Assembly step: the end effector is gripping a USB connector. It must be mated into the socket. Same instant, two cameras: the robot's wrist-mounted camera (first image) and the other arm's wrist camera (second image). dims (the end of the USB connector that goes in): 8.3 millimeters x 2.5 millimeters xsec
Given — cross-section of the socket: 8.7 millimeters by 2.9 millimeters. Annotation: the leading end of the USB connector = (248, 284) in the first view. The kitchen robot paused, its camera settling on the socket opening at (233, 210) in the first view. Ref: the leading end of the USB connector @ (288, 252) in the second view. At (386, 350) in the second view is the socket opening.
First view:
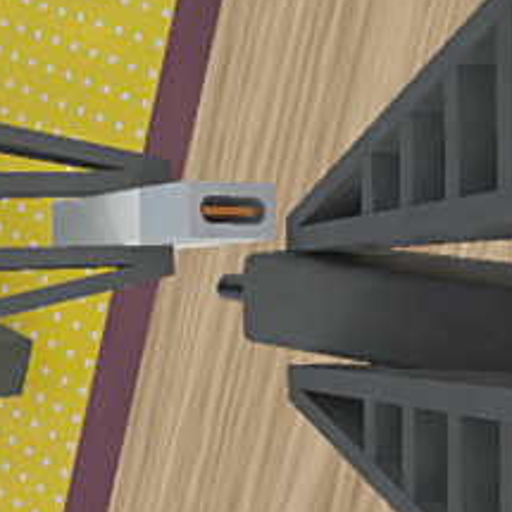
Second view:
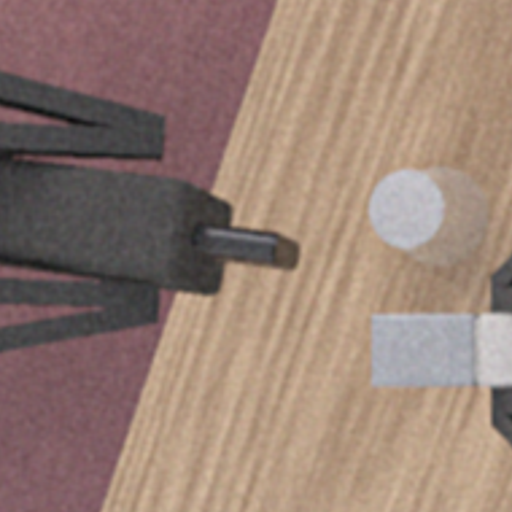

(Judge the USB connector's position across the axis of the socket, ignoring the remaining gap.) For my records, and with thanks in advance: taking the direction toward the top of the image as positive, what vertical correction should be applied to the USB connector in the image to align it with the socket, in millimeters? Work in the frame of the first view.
+7.4 mm
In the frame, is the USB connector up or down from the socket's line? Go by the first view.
It's down from the line in the frame.
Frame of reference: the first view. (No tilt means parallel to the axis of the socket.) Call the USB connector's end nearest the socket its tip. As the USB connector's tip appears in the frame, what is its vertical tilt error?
Tip tilted up
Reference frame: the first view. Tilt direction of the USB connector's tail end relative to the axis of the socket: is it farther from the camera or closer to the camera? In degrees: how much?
closer, 1°
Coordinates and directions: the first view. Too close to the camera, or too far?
Too close.
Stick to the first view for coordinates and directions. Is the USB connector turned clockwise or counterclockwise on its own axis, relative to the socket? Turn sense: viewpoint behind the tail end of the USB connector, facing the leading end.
counterclockwise
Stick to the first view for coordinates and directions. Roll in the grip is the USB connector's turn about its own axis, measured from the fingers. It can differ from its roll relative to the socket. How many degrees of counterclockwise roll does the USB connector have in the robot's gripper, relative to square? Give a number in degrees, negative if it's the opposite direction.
4
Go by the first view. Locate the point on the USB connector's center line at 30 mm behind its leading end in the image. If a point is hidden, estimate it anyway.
(487, 319)
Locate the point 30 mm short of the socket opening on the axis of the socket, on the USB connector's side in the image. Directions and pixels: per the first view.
(460, 181)
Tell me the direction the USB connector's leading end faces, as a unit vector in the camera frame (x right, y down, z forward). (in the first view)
[-0.58, -0.11, 0.80]
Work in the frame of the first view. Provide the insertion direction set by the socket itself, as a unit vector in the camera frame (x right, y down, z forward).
[-0.59, 0.03, 0.81]
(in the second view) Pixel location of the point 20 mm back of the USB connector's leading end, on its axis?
(55, 220)
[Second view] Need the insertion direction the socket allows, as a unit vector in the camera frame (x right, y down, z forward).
[0.96, 0.00, -0.27]
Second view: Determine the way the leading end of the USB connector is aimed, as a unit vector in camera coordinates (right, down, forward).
[0.96, 0.14, -0.26]
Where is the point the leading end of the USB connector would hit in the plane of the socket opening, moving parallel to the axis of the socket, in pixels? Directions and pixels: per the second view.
(374, 251)
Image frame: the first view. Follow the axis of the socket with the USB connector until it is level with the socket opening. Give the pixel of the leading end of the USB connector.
(201, 288)
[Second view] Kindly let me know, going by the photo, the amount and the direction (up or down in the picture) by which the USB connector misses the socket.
Up, 7.9 mm
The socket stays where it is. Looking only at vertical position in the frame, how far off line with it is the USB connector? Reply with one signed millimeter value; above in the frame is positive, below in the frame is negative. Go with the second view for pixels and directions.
+7.9 mm
